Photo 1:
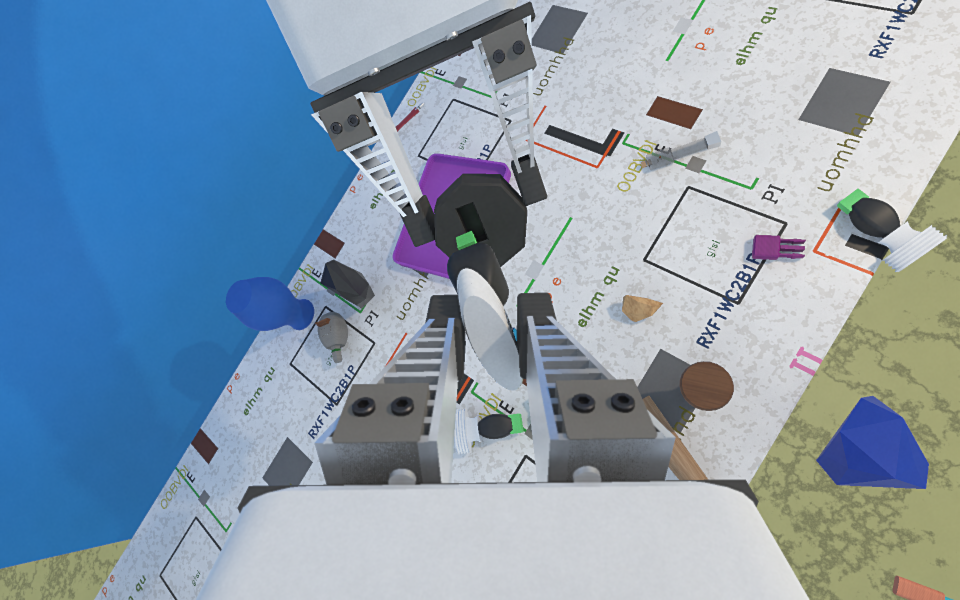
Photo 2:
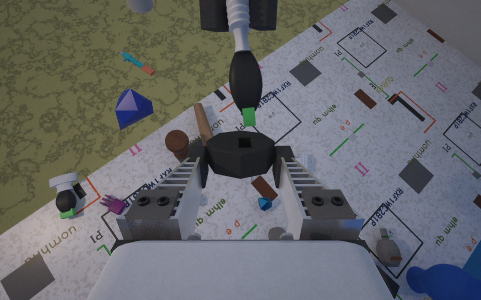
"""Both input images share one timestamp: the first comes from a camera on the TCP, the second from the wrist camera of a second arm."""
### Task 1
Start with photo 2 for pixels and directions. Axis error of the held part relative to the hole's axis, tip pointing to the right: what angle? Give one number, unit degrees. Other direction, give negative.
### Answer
6
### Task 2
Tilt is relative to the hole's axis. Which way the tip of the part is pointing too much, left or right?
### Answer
It points too much to the right.
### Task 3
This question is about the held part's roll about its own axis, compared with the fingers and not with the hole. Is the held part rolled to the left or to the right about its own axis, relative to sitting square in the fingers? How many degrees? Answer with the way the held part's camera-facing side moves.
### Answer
Right, 20 degrees
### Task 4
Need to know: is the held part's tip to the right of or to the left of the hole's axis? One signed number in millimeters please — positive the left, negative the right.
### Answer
-2.8
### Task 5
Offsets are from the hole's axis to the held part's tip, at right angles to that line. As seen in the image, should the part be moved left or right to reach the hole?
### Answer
Left
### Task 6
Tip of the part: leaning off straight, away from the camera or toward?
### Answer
Toward
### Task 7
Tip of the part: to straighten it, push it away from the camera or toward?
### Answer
Away
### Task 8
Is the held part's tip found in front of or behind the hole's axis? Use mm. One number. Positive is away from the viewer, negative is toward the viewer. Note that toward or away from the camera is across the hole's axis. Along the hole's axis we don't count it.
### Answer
7.4
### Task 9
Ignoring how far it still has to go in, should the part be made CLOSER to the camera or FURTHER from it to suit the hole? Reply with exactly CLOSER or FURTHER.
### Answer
CLOSER
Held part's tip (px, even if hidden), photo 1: (471, 250)
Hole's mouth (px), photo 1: (472, 224)
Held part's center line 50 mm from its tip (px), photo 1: (486, 312)
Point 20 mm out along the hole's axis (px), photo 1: (471, 242)
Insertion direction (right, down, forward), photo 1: [0.00, -0.50, 0.86]
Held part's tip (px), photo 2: (249, 123)
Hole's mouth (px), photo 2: (244, 141)
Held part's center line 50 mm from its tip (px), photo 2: (241, 38)
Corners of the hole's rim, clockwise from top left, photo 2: (238, 137), (250, 137), (251, 147), (238, 147)
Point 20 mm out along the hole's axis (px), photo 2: (245, 110)
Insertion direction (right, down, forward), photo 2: [0.00, 0.93, 0.38]
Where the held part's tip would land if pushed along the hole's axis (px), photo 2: (249, 138)
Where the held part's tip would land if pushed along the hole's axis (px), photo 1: (471, 241)
